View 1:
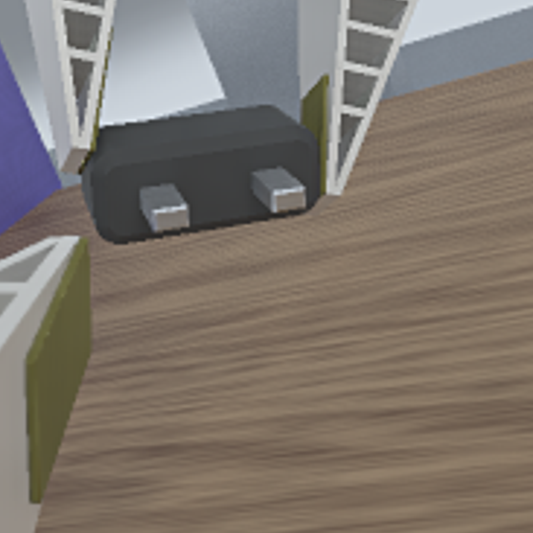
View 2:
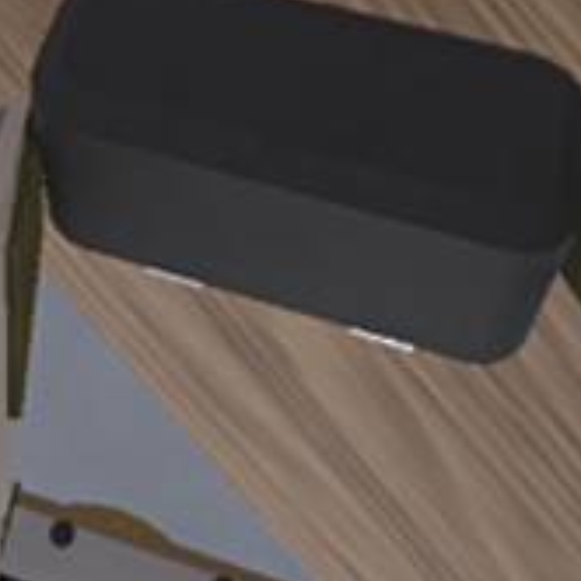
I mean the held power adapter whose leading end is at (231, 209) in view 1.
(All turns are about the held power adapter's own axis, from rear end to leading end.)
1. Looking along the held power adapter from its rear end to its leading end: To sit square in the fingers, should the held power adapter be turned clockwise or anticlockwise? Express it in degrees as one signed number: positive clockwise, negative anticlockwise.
-18
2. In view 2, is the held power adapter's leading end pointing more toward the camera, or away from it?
away
